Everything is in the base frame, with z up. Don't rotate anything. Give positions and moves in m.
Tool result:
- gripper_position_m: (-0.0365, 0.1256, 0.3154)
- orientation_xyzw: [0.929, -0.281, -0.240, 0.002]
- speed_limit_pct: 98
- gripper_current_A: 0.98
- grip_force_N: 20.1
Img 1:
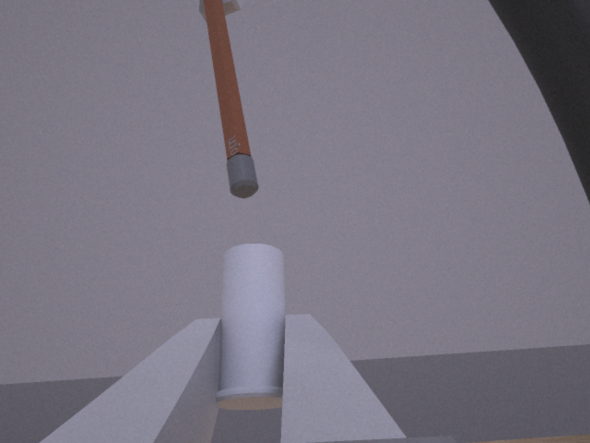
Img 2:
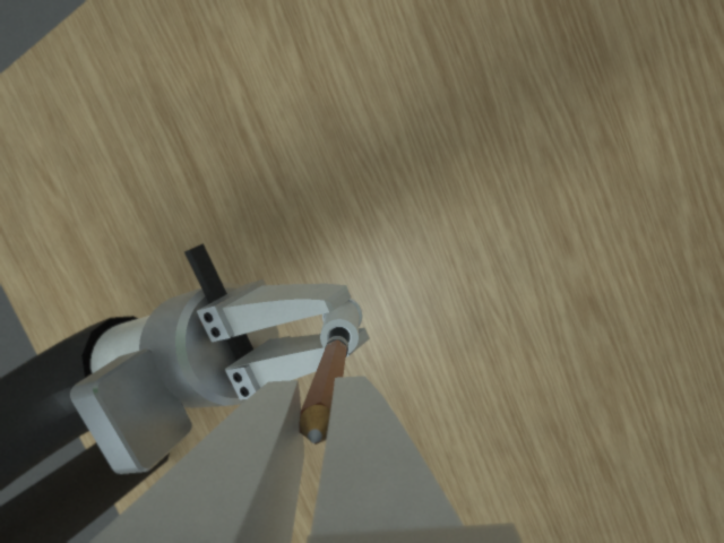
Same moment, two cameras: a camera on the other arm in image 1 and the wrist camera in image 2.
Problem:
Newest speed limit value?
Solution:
98%
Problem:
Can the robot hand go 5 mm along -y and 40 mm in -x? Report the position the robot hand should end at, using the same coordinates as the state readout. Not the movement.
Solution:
(-0.0765, 0.1206, 0.3154)
